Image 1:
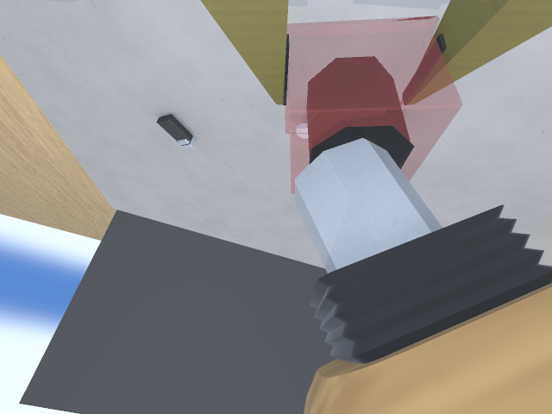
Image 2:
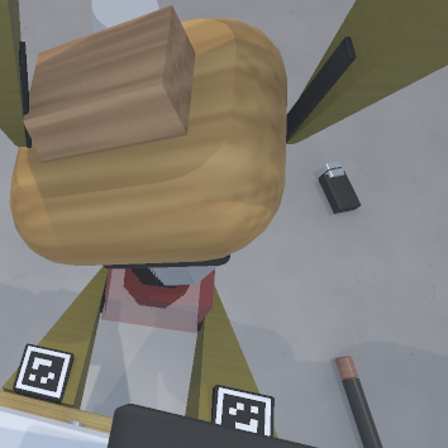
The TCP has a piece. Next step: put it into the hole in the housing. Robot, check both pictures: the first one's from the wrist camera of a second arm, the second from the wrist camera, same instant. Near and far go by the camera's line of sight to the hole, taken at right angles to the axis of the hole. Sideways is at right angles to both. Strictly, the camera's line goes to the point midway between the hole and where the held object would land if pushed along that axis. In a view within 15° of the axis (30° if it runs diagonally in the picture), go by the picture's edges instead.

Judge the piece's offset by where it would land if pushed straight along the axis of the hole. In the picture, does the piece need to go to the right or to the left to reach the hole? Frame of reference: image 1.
It needs to go to the right.
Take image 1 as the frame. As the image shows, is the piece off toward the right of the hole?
No
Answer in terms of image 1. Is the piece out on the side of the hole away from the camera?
No
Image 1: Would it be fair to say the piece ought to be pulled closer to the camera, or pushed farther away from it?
pushed
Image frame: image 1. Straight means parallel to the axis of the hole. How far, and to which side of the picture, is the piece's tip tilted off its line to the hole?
20° to the left
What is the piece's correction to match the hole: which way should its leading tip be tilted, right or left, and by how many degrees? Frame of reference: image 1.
Right, 20 degrees
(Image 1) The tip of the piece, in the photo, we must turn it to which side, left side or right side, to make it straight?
right
